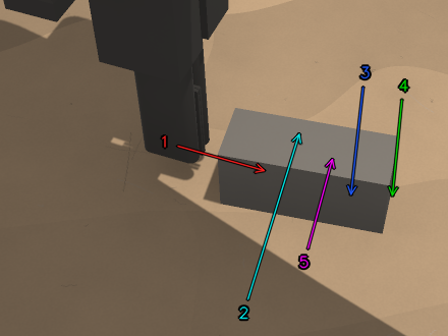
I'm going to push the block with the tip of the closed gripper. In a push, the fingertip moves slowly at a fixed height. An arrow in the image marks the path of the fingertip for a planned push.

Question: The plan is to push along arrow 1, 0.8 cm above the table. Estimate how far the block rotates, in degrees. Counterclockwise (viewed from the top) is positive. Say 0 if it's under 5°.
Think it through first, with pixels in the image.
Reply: The push goes from [177, 146] to [264, 170].
In the image, it goes mostly right.
The center of mass is at [308, 170]. Projected to the push's height, it's at [308, 178].
The push's line passes through the center of mass.
Pushing right, through the center of mass, slides it with almost no turn.
Answer: 0
